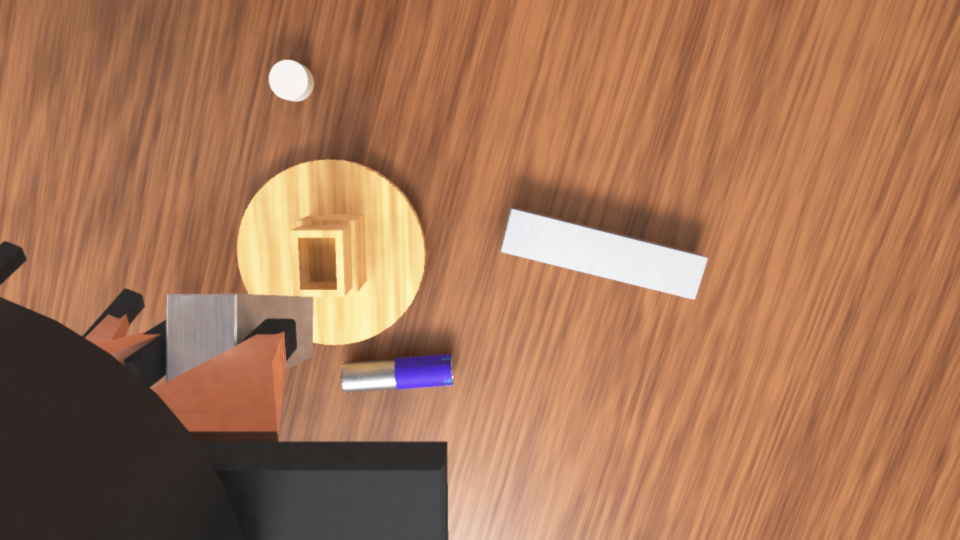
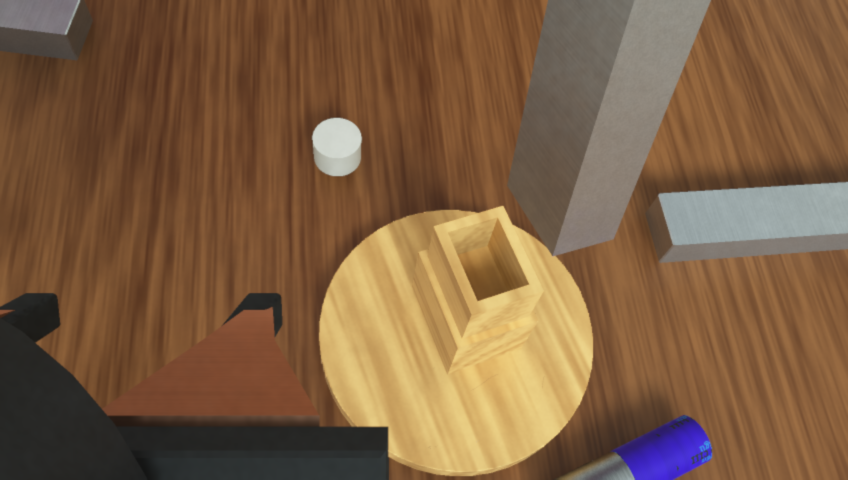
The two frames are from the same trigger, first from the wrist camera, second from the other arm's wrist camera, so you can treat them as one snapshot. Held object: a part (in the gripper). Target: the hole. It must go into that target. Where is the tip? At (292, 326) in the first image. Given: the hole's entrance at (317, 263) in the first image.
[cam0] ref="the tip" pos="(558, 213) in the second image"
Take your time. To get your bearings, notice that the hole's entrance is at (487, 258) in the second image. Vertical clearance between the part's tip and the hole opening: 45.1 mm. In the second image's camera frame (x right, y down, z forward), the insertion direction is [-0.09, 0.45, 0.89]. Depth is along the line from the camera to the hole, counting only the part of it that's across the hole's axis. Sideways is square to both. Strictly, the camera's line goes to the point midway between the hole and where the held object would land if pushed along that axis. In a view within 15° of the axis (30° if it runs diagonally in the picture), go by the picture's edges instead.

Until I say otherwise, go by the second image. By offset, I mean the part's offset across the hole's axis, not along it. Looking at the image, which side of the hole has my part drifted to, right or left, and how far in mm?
Right, 10 mm
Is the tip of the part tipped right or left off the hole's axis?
Right
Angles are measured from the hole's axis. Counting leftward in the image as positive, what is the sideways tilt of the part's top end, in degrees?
6°
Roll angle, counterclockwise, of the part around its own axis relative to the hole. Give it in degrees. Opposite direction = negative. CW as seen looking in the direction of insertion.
0
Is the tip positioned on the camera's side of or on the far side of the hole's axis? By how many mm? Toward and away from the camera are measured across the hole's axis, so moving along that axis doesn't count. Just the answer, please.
8 mm to the camera's side
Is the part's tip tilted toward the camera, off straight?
Yes.
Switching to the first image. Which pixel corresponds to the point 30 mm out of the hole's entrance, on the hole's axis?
(297, 278)
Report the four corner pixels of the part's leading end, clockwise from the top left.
(273, 298), (312, 298), (312, 355), (272, 355)
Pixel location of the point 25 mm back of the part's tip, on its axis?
(275, 330)
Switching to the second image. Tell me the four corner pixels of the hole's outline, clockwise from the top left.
(447, 232), (497, 217), (529, 284), (477, 301)
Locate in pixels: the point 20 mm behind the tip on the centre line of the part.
(582, 136)
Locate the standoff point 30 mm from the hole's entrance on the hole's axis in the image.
(510, 199)
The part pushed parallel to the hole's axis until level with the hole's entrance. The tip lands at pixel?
(514, 300)
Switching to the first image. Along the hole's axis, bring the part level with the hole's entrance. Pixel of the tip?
(323, 296)
